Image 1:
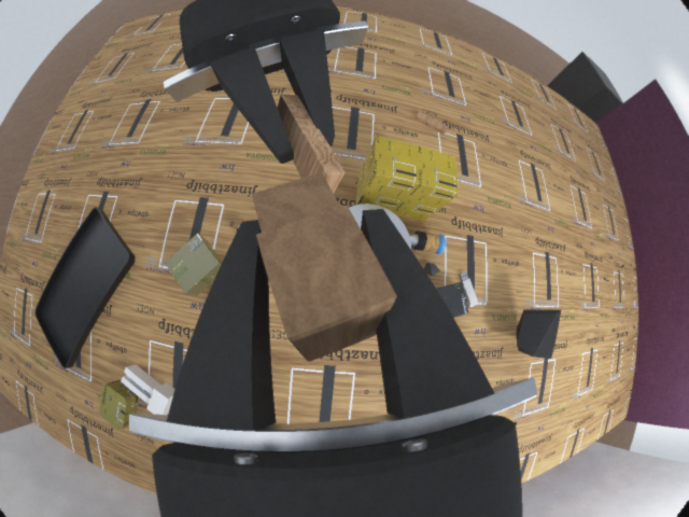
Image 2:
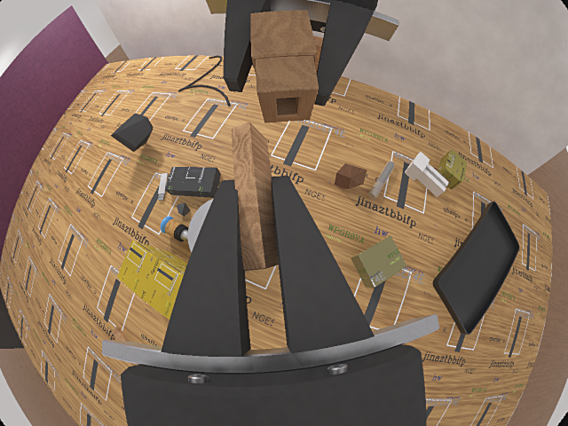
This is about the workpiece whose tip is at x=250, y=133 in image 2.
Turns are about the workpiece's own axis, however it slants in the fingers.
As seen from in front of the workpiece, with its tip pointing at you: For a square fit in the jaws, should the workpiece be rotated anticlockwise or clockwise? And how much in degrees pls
Anticlockwise, 23.3°
